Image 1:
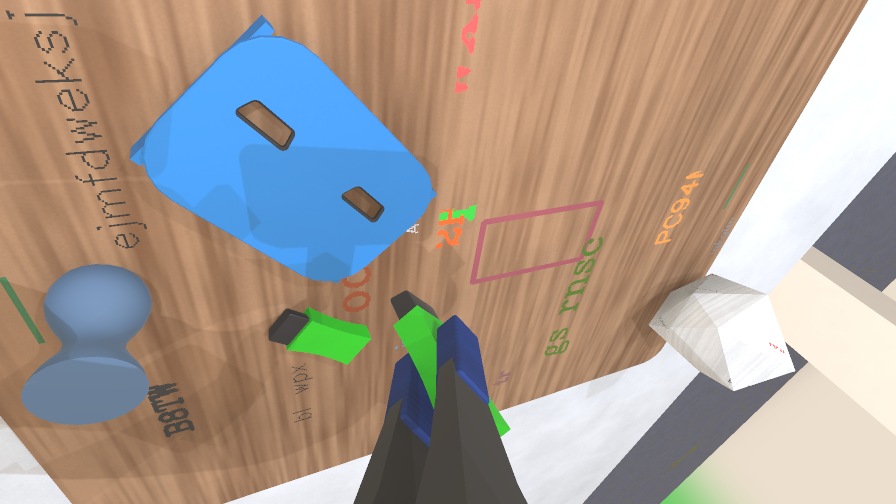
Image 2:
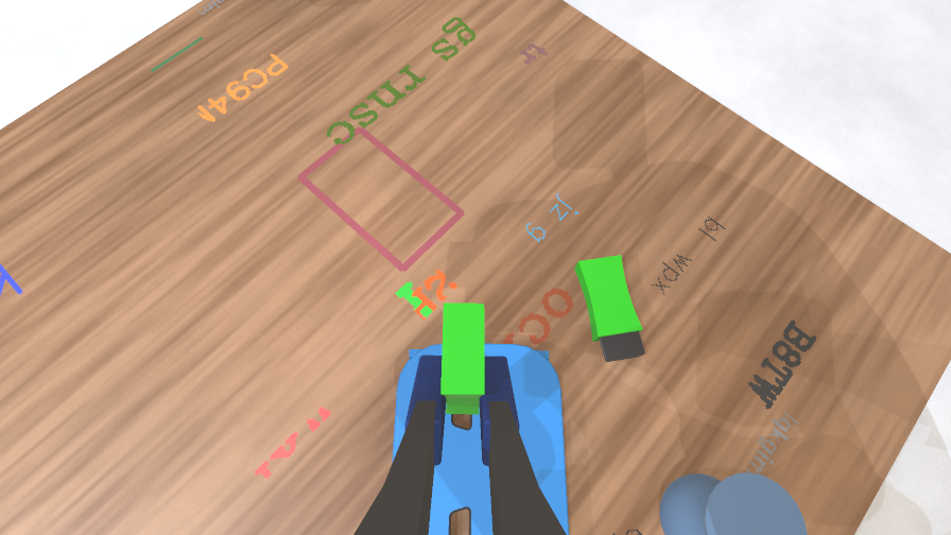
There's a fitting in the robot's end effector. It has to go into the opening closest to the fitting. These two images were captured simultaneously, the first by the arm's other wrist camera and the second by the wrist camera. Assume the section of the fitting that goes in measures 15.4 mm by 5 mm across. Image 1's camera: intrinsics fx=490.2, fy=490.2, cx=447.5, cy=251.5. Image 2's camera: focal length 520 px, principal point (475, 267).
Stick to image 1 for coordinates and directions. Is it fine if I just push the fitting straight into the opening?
No. Shift the fitting 0.08 cm right and 0.12 cm away from the camera. Then push it straight in.
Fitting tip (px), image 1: (413, 304)
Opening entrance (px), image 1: (364, 204)
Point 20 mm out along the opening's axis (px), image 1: (382, 239)
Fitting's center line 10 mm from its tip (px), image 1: (427, 331)
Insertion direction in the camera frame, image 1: [-0.40, -0.61, 0.69]
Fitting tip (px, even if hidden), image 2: (463, 383)
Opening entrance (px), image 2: (461, 403)
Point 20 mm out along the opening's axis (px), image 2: (461, 395)
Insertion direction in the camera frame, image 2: [-0.02, 0.38, 0.93]
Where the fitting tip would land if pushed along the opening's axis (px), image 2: (462, 407)
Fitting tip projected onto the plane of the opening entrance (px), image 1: (361, 202)
